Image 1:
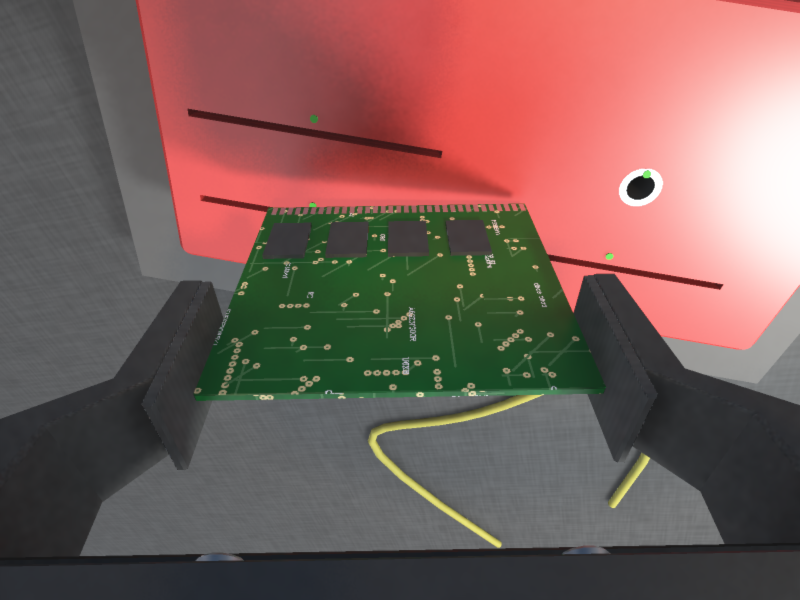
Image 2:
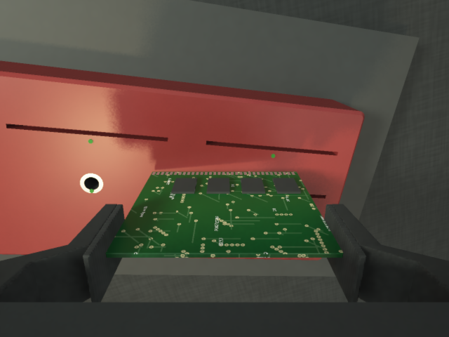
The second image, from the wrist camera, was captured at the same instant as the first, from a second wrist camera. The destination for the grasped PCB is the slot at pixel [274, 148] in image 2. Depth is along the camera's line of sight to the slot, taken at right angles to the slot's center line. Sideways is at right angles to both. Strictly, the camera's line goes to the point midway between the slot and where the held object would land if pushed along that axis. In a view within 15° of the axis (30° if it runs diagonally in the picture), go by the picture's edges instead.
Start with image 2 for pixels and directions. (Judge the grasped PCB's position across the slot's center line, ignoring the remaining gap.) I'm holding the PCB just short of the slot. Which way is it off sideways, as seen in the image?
Left.
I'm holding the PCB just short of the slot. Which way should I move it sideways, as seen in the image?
Right.
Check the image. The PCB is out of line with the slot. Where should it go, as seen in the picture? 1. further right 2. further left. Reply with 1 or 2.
1
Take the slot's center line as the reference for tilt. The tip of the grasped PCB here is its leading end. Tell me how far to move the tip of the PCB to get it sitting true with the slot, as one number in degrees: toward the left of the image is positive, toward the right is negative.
6.0°
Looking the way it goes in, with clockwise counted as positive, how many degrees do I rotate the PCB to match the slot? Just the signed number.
+7.5
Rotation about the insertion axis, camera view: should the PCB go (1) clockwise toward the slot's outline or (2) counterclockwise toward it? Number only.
1
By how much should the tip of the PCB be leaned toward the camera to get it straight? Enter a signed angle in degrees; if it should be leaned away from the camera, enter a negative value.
5.6°
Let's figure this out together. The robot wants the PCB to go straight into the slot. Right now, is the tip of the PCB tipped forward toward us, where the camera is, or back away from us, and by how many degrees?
Back away from us, 5.6 degrees.
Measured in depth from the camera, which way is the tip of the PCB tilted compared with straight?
Away from the camera
